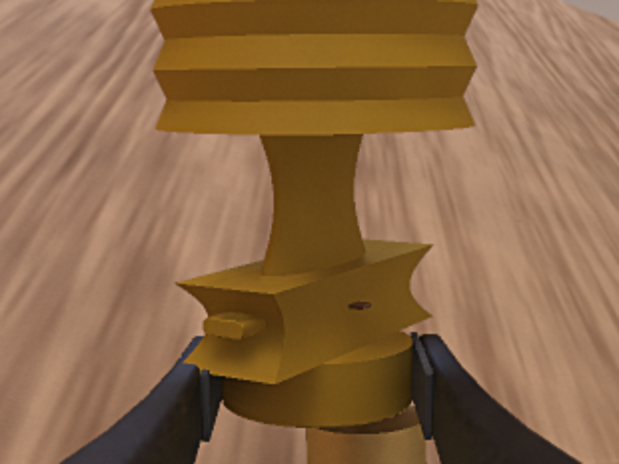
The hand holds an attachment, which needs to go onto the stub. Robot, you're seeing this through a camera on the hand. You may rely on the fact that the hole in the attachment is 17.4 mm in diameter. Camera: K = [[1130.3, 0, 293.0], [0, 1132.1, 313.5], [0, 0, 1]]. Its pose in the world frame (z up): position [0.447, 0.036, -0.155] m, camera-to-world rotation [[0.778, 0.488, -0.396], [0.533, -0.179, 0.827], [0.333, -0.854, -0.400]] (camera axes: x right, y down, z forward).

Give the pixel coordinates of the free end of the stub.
(365, 416)
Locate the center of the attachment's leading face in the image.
(317, 399)
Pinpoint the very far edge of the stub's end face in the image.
(363, 400)
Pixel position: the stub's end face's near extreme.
(367, 434)
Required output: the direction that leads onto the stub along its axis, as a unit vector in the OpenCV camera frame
[0.04, 0.98, 0.19]
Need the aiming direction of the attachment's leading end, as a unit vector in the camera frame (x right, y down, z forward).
[0.01, 0.98, 0.21]
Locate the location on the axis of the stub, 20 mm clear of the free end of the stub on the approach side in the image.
(360, 272)
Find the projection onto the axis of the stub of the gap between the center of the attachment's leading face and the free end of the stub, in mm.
3 mm
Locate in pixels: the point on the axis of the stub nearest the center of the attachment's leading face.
(364, 398)
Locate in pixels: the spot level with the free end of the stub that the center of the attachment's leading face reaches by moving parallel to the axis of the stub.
(317, 417)
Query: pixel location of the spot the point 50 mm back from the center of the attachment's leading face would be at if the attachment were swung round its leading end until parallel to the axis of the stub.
(302, 23)
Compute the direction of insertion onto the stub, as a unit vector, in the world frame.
[0.44, 0.00, -0.90]
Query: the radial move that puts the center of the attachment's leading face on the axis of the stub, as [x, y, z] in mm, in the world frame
[5.1, 3.2, 2.5]
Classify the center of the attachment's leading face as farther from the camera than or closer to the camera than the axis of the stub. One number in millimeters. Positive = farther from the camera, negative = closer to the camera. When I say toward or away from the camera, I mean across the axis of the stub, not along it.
0
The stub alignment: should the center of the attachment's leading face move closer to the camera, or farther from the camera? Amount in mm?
0 mm
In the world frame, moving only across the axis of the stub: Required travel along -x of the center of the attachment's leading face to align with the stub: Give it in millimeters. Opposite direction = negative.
-5
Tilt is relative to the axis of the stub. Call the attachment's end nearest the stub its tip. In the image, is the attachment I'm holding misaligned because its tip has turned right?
No
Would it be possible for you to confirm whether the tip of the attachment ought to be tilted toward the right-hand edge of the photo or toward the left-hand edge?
It ought to be tilted toward the right-hand edge.
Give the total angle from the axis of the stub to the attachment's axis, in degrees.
2°
